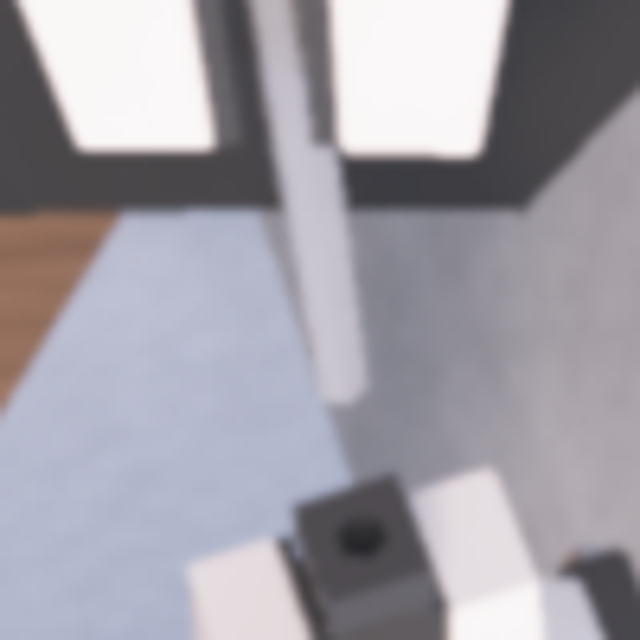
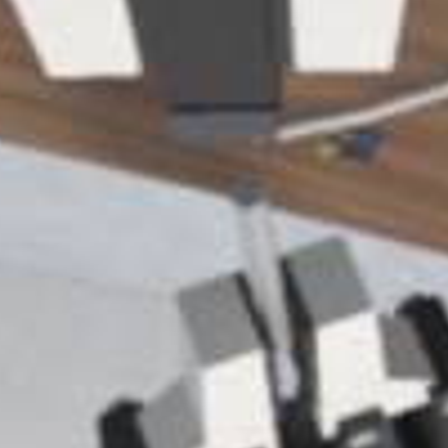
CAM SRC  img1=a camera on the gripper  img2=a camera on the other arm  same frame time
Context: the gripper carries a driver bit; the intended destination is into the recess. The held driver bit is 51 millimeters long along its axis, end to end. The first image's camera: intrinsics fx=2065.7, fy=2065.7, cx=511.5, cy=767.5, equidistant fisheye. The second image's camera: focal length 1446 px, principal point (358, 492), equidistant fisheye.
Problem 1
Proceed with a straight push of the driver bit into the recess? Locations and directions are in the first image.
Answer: Yes. It's lined up and straight, so guide it straight in.
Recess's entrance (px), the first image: (361, 536)
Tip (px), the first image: (340, 384)
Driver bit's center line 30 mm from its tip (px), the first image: (298, 110)
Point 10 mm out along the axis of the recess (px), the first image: (352, 474)
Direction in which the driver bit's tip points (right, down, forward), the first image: [0.01, 0.39, 0.92]
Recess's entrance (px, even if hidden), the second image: (230, 92)
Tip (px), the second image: (248, 194)
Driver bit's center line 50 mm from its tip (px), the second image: (278, 338)
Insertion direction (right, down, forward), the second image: [0.00, -0.20, -0.98]
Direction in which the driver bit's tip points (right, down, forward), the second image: [-0.01, -0.20, -0.98]
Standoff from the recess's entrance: 22.7 mm
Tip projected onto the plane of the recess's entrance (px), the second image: (230, 93)
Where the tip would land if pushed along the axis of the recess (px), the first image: (361, 536)
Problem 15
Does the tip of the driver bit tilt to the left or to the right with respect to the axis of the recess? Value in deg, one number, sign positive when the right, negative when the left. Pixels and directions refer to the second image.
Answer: -1
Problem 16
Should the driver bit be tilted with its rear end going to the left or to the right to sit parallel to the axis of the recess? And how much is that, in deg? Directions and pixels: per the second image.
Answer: Left, 1°
